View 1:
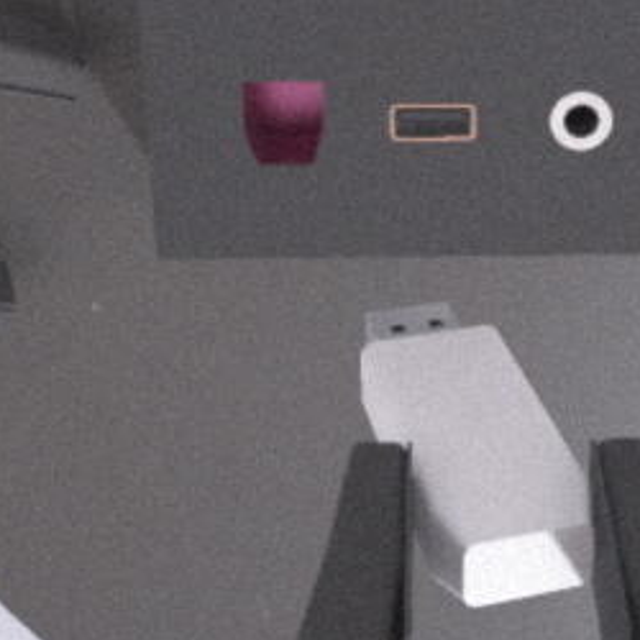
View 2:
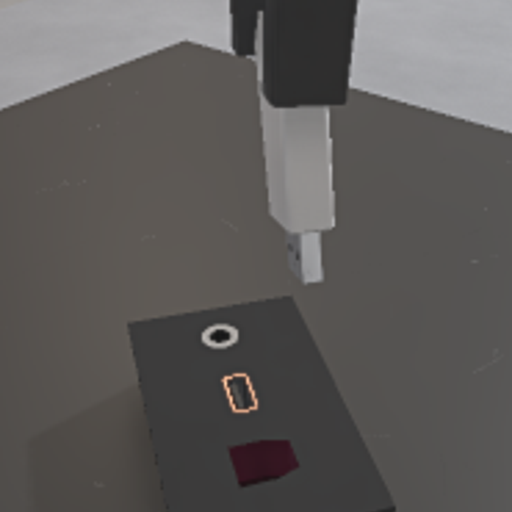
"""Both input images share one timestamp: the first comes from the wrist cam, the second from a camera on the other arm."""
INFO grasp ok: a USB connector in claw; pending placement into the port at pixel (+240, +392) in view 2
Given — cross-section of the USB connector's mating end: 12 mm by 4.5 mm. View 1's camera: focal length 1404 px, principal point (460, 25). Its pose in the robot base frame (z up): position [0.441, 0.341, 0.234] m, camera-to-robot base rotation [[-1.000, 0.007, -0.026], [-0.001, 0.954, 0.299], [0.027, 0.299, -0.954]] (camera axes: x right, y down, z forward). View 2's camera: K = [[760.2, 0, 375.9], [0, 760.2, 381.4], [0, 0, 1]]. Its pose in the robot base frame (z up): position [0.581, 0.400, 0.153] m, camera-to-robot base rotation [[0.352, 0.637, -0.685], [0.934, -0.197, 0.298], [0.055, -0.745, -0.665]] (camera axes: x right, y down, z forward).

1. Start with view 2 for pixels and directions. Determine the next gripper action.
Swing the USB connector's back end 3 deg to the right and 15 deg toward the viewer, pivoting on its tip. Move the USB connector 16.6 mm to the left. Then slide it straight in.
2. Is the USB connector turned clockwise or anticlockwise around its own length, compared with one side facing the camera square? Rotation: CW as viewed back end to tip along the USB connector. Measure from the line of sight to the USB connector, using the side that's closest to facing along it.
anticlockwise
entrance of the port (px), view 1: (433, 122)
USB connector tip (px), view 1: (406, 320)
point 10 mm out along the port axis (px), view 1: (433, 146)
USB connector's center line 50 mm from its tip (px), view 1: (520, 546)
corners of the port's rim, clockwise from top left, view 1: (393, 107), (472, 106), (472, 137), (393, 137)
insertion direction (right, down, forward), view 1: [-0.03, -0.30, 0.95]
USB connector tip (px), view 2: (305, 274)
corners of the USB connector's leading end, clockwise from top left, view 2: (288, 268), (307, 265), (323, 281), (303, 284)
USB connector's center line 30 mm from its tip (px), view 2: (295, 135)
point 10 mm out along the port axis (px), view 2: (237, 362)
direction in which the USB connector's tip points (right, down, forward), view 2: [0.03, 0.89, 0.46]
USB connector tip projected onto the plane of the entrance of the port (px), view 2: (306, 390)
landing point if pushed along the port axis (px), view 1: (408, 213)
